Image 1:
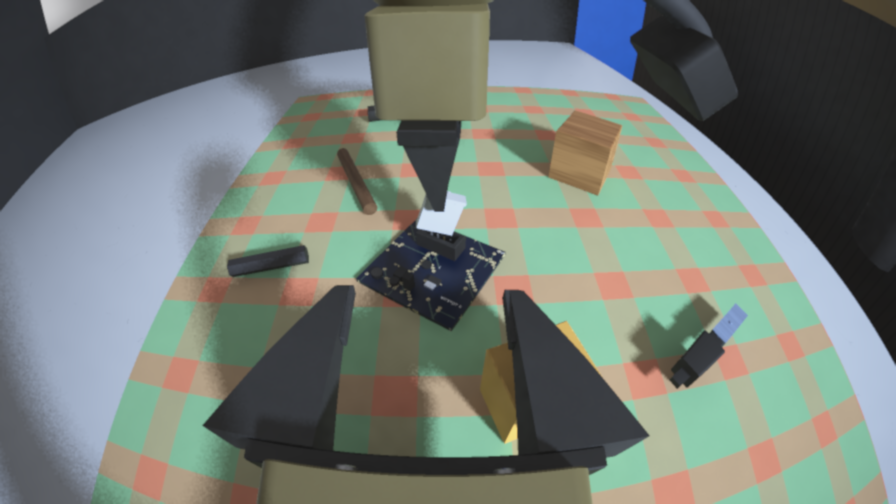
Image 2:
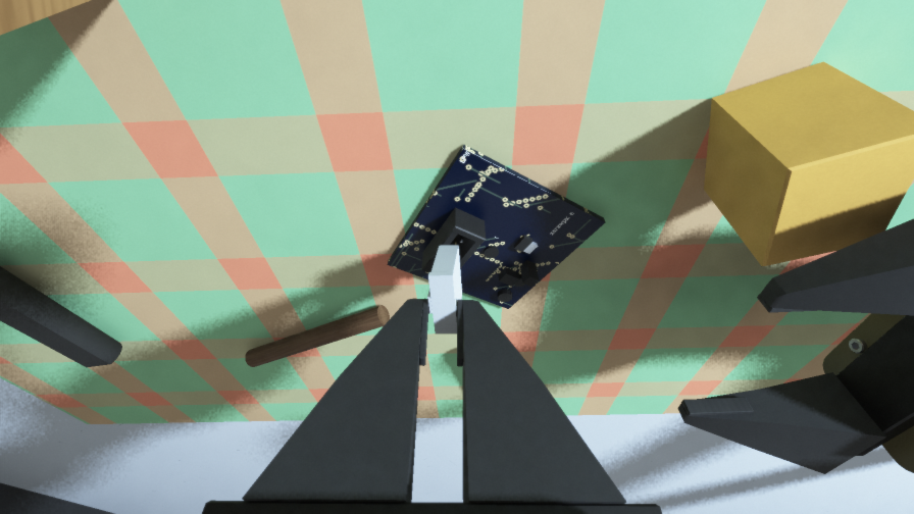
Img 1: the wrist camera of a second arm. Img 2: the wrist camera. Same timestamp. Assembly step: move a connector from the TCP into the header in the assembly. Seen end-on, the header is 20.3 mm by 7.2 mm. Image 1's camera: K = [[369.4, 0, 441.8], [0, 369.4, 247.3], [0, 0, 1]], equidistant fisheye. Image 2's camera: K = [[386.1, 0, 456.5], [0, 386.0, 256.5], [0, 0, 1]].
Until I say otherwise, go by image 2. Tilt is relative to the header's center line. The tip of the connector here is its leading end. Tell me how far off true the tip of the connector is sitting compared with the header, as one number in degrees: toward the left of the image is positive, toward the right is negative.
-5°
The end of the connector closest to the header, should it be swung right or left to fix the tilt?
It should be swung left.
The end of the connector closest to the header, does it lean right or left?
It leans right.
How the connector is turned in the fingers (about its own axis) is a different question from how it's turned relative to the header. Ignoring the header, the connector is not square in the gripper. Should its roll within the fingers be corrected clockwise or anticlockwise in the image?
Clockwise
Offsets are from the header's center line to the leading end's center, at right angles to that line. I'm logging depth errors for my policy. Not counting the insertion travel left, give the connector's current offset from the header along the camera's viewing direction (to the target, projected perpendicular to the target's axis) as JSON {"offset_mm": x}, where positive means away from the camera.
{"offset_mm": 3.6}
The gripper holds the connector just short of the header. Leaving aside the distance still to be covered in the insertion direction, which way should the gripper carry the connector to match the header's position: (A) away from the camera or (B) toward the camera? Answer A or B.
B
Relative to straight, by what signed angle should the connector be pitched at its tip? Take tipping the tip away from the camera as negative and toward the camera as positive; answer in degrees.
+18°
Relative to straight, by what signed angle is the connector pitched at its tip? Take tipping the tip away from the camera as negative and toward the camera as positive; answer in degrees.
-18°
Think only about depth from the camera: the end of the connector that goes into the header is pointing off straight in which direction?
Away from the camera
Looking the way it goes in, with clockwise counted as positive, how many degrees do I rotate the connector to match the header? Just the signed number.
+35
